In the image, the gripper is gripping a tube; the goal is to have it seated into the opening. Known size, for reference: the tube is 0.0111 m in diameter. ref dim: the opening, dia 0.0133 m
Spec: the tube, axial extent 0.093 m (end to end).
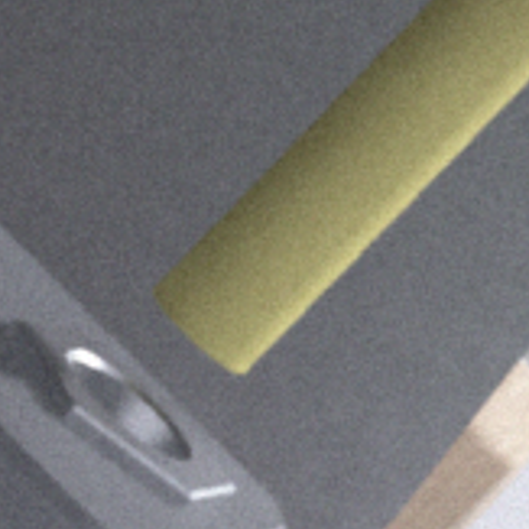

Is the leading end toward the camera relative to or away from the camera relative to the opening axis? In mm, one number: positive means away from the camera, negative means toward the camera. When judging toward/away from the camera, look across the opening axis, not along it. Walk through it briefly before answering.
Leading end at (198, 330), opening at (131, 405)
Gap along the axis ≈ 9.0 mm
Pushed straight in, it lands at (130, 402)
Its miss has a component of 2.1 px away from the camera
Scale that way ≈ 2.69 px/mm
Offset = 2.1 / 2.69 = 0.8 mm
Answer: 0.8

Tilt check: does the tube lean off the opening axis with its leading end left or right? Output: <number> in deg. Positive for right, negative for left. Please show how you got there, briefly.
Leading end at (198, 330)
30 mm back along its center line: (429, 92)
If it were straight, that would be at (426, 89)
The difference has a component of 4.2 px right
At about 11.32 px/mm, that's 4.2 / 11.32 = 0.4 mm
Its rear end leans asin(0.4 / 30) = 1° that way, so its leading end points left
Answer: -1
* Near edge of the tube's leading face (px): (190, 339)
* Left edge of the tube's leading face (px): (152, 288)
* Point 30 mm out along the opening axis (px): (359, 163)
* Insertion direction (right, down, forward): [-0.69, 0.72, 0.04]
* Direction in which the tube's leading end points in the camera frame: [-0.70, 0.71, 0.04]
